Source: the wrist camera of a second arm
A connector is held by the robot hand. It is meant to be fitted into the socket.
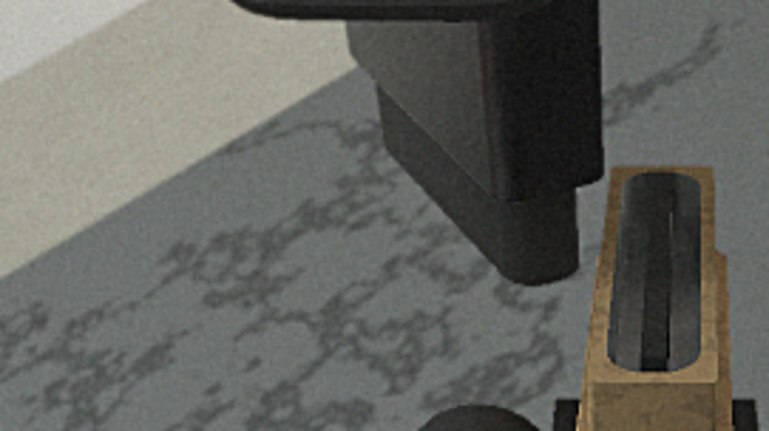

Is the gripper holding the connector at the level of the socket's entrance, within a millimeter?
yes

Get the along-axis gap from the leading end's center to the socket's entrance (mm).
0

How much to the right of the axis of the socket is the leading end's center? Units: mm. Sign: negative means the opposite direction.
-15

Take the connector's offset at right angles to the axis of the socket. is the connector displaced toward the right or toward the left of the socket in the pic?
toward the left

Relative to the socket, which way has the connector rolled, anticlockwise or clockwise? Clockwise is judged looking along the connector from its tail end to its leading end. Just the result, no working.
anticlockwise

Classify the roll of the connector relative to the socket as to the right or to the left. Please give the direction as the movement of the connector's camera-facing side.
right

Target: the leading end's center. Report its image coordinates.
(474, 202)

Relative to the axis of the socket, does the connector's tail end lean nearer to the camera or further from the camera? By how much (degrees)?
0 deg

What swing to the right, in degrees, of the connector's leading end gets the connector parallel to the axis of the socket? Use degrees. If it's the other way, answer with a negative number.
0

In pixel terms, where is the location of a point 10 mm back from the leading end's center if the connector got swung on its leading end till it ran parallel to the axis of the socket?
(464, 90)

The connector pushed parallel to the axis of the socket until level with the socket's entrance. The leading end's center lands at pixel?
(474, 203)

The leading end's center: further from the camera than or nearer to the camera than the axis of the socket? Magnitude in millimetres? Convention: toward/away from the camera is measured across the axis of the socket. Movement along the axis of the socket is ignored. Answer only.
11 mm further

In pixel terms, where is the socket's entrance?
(657, 260)
